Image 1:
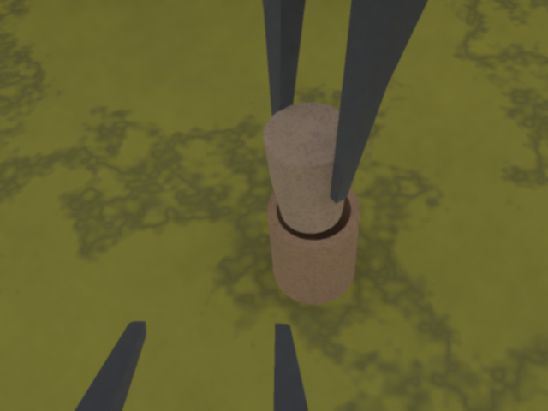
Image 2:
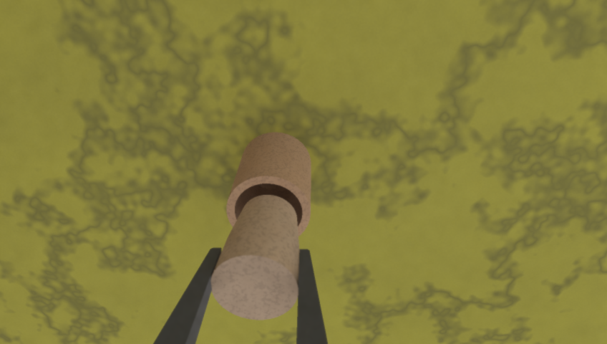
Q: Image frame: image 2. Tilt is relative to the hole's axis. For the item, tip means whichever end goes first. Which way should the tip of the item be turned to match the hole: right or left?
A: Left

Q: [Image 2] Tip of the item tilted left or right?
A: Right

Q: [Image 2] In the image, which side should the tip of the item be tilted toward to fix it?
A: Left

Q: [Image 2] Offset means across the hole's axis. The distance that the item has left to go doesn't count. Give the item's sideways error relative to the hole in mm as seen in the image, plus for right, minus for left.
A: +0.7 mm

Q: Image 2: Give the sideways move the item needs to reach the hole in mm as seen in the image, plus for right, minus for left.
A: -0.7 mm

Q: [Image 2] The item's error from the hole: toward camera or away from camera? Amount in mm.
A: Away from camera, 1.3 mm.

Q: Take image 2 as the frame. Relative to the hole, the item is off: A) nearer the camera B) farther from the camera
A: B

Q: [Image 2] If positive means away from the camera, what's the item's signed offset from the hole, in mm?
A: +1.3 mm
